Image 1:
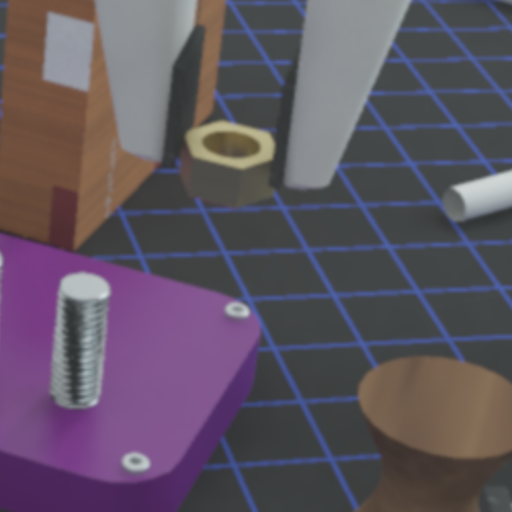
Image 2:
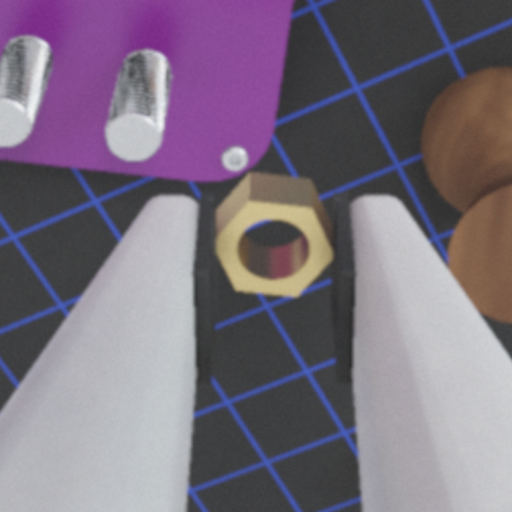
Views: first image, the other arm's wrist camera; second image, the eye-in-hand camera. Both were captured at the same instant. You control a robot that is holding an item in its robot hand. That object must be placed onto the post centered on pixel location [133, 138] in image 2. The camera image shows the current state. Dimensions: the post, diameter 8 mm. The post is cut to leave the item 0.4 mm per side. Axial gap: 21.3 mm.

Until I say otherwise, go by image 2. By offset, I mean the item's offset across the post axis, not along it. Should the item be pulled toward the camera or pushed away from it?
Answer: pushed
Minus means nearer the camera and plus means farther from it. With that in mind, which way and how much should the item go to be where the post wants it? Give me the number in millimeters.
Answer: +3.1 mm
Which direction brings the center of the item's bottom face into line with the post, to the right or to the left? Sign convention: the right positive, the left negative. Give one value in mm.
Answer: -19.3
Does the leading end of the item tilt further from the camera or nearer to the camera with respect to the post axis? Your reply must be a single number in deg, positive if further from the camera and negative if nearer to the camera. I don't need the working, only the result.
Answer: 0.0
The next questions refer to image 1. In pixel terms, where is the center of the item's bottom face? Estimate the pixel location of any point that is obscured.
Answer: (226, 185)
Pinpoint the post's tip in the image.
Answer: (84, 286)
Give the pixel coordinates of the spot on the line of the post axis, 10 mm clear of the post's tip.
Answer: (90, 229)
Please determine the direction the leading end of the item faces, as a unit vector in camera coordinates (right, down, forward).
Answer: [-0.08, 0.86, 0.50]
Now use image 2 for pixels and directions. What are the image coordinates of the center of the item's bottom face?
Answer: (273, 218)
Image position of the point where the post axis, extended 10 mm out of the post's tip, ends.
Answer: (125, 176)
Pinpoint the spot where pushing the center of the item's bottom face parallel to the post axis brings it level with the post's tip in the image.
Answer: (273, 132)
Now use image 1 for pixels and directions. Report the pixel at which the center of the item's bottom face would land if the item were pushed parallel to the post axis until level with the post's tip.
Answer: (210, 307)
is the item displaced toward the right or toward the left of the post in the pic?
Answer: toward the right
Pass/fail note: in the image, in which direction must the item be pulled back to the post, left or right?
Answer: Left
